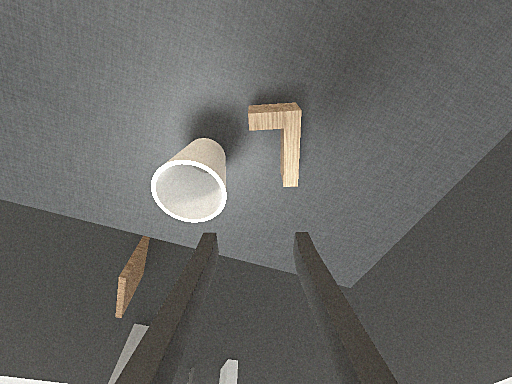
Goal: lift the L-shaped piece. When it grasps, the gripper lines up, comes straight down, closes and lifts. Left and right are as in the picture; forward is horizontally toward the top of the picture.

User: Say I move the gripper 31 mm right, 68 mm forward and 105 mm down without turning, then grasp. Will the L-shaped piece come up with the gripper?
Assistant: No
